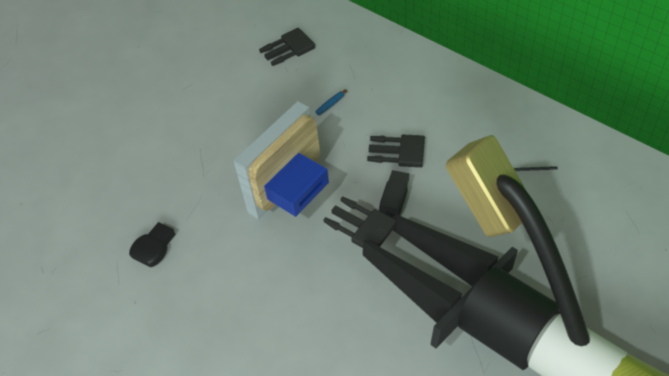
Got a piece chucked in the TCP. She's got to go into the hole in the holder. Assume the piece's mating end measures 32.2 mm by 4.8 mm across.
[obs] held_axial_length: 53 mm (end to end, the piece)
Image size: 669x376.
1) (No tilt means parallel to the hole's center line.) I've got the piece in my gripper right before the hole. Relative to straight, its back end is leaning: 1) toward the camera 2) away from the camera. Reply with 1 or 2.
2
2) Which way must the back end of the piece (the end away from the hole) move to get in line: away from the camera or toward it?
Toward it
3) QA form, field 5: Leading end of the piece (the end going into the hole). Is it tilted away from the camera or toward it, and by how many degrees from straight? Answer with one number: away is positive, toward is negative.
-4°
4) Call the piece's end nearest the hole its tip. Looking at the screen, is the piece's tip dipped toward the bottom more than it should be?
Yes
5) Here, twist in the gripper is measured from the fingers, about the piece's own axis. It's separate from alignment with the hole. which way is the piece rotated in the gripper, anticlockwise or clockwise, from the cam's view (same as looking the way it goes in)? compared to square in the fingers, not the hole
anticlockwise
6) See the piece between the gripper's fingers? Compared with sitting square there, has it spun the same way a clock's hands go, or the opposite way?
It has spun the opposite way to a clock's hands, by 11°.
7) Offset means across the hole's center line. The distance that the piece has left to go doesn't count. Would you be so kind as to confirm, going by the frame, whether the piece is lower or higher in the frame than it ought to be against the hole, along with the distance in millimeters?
Lower, 2.5 mm
